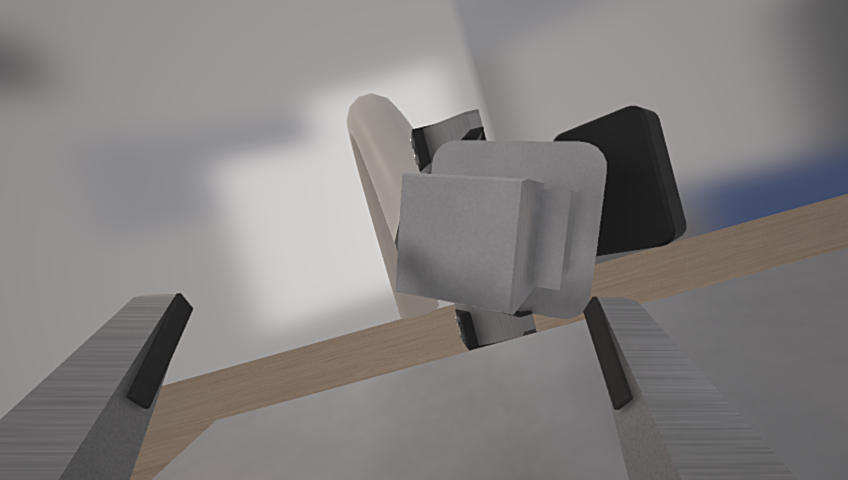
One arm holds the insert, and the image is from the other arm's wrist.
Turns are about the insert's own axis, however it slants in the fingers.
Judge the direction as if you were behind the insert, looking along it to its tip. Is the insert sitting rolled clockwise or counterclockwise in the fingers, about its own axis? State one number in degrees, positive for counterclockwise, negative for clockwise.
20
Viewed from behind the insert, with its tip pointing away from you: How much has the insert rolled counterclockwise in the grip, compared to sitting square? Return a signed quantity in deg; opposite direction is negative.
20
